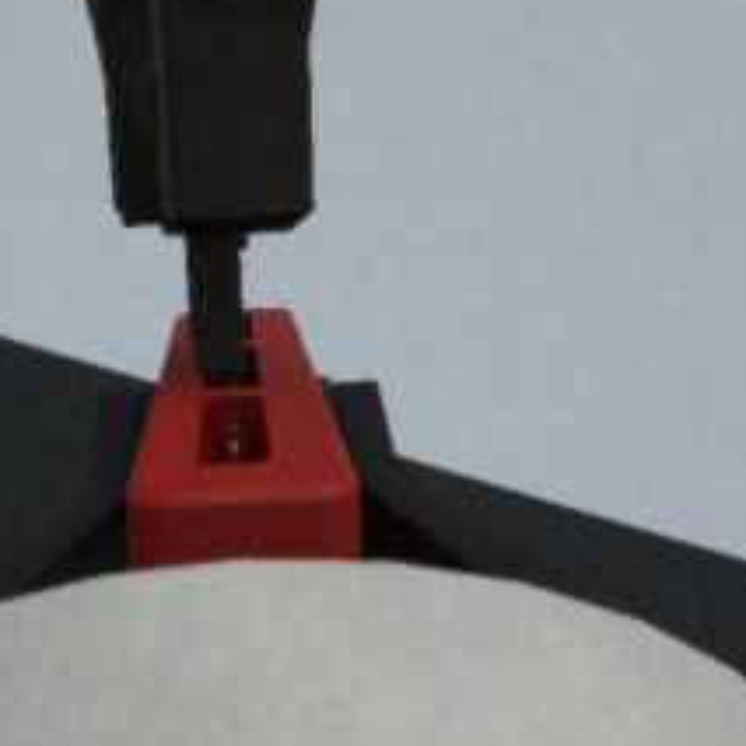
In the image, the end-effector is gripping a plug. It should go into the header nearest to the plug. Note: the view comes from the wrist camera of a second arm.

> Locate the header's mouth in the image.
(231, 365)

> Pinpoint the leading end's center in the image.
(215, 357)

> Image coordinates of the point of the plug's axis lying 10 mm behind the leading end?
(211, 273)

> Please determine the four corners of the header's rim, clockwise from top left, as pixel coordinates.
(206, 348), (255, 345), (261, 387), (202, 390)

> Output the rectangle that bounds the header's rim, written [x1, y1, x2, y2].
[202, 345, 261, 390]

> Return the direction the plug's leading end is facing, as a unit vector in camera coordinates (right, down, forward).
[0.05, 0.97, 0.25]

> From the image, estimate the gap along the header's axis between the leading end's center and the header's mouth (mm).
0.4

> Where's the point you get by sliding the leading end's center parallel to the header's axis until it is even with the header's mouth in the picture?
(216, 360)

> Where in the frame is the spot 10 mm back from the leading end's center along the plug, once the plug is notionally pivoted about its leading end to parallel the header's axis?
(211, 273)

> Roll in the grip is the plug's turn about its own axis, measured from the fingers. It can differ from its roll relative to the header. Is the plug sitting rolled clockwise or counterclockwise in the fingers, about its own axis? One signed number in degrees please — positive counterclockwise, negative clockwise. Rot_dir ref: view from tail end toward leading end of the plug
-11

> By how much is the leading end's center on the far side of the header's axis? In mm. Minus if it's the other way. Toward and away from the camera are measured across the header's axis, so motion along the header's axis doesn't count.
+3.8
